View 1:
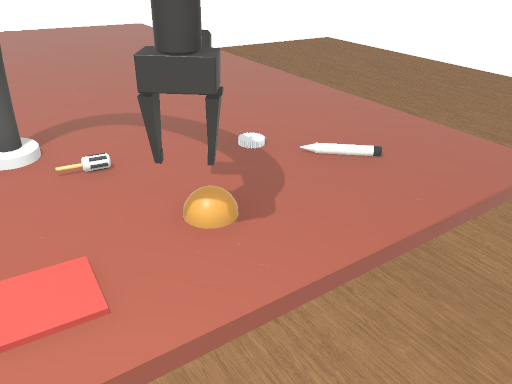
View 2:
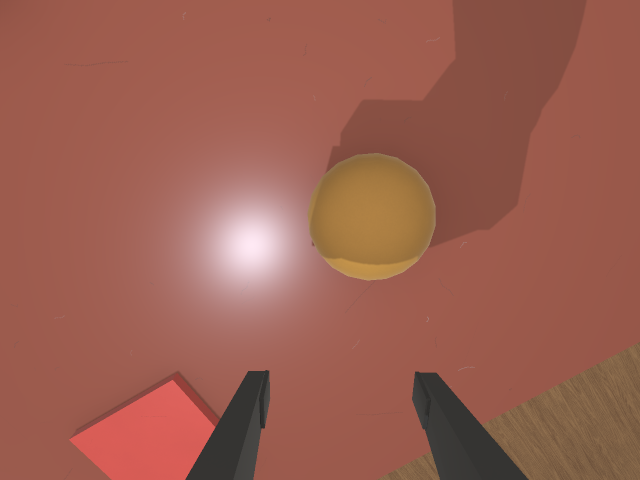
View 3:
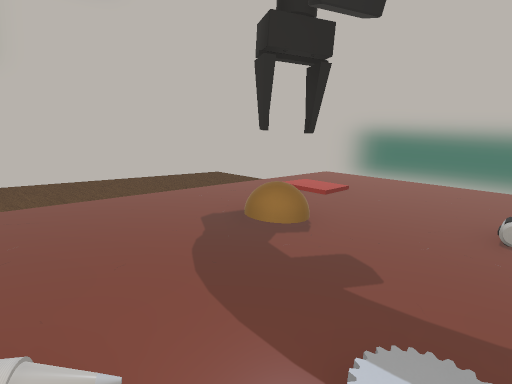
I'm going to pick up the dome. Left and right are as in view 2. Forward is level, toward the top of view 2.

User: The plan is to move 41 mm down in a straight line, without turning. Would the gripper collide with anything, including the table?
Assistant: No
